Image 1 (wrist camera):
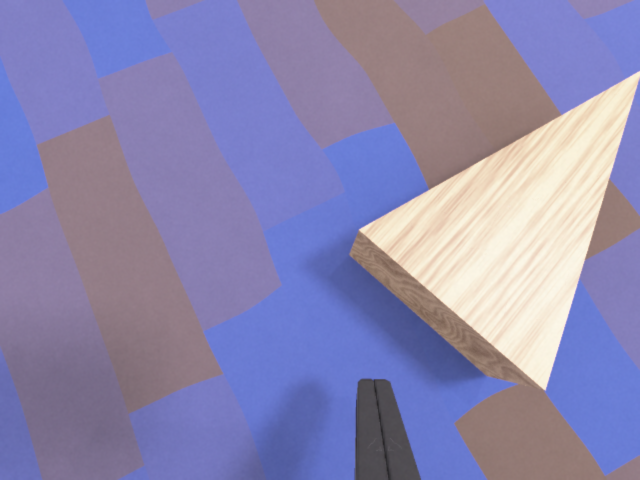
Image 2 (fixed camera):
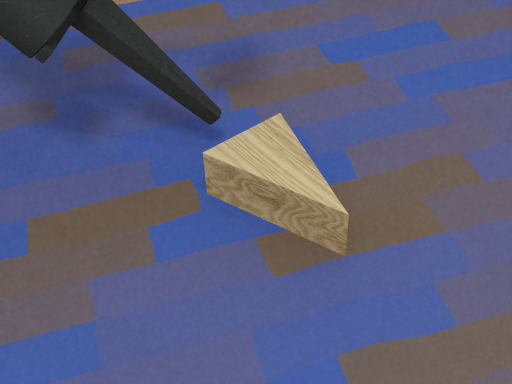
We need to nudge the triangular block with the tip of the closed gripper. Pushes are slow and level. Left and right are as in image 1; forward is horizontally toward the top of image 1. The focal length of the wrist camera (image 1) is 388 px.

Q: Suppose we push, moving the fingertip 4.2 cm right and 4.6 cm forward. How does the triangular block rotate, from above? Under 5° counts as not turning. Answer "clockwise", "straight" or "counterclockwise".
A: straight

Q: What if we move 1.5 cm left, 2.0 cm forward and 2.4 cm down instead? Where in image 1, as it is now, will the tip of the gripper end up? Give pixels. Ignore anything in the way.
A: [320, 319]

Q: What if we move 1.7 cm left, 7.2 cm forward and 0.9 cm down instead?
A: [312, 166]

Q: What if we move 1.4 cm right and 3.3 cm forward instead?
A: [413, 274]

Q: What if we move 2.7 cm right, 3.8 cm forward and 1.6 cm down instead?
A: [438, 266]

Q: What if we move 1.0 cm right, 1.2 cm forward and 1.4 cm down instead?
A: [393, 344]

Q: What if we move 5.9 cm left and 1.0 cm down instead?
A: [176, 384]

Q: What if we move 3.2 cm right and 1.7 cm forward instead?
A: [477, 327]
